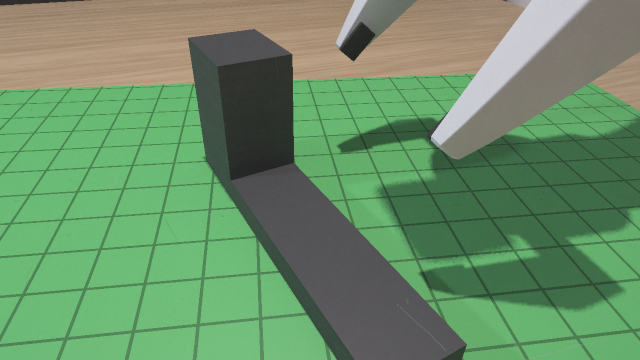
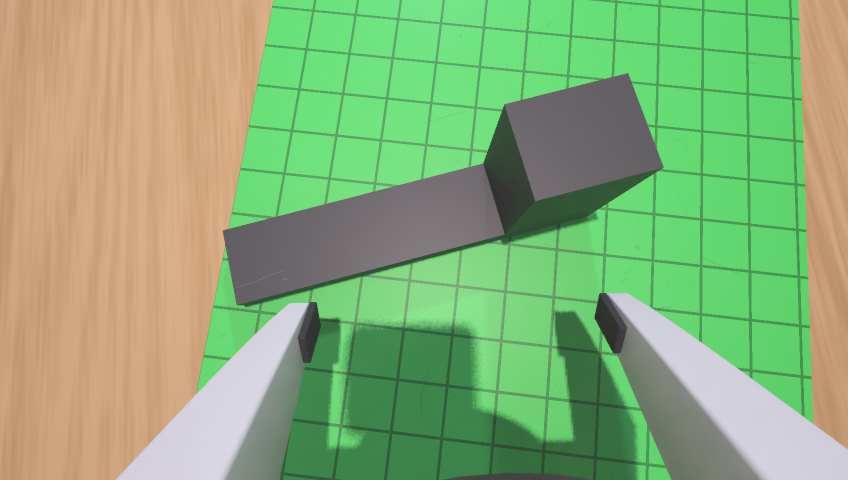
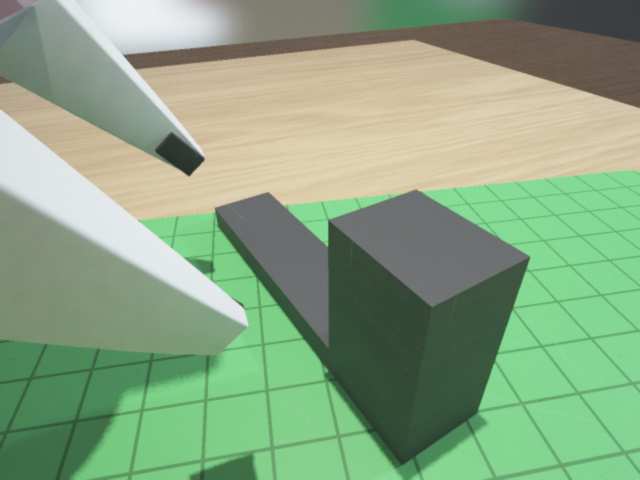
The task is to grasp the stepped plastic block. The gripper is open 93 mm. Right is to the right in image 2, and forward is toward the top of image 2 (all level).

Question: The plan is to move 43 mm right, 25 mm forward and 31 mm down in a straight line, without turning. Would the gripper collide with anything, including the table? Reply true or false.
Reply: false
